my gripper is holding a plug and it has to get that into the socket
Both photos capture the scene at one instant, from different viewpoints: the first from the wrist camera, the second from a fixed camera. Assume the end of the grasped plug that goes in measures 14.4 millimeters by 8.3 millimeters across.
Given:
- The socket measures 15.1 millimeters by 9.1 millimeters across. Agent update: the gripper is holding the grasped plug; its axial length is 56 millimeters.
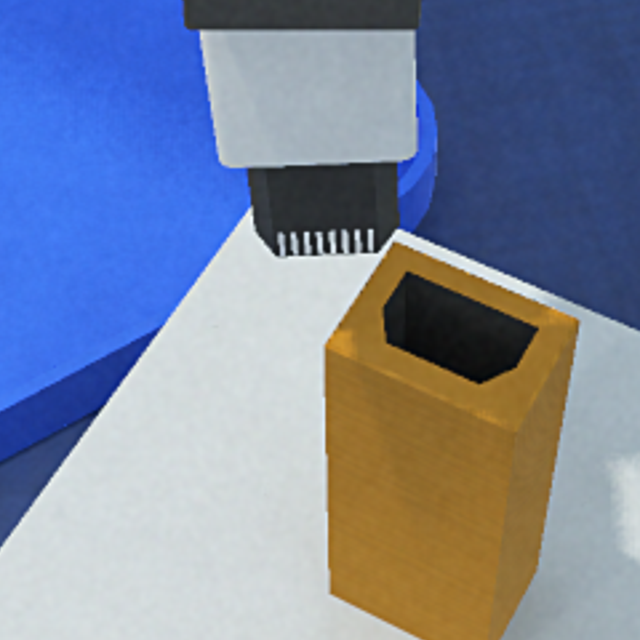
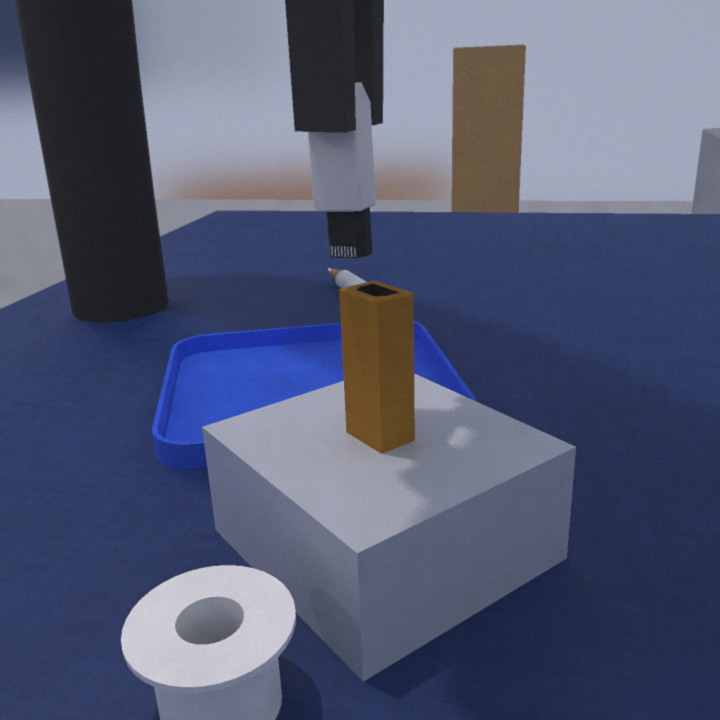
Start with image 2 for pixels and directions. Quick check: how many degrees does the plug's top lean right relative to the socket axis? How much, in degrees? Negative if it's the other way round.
-2
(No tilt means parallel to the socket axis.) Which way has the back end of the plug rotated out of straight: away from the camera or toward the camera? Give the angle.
Away from the camera, 2°
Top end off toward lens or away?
away
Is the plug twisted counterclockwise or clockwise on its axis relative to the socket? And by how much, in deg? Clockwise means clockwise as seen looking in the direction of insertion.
counterclockwise, 29 degrees
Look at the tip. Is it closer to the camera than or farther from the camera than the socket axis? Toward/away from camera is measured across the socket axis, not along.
farther
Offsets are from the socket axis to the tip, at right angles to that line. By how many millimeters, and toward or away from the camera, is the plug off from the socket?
11.0 mm away from the camera.
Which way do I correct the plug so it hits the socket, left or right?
right
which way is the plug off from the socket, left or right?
left
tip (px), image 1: (327, 223)
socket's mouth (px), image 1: (452, 330)
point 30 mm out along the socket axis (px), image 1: (467, 138)
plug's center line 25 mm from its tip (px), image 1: (312, 46)
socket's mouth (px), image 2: (375, 290)
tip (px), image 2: (349, 255)
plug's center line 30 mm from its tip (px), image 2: (342, 167)
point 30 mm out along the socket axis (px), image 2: (373, 201)
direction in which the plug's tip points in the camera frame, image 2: [0.07, 0.94, 0.34]
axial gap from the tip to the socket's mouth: 9.7 mm
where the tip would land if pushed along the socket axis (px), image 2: (350, 282)
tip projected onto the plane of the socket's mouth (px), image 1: (328, 281)
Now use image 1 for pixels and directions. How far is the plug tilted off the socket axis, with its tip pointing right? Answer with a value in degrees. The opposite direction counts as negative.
2
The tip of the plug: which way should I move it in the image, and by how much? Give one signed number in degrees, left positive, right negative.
2°
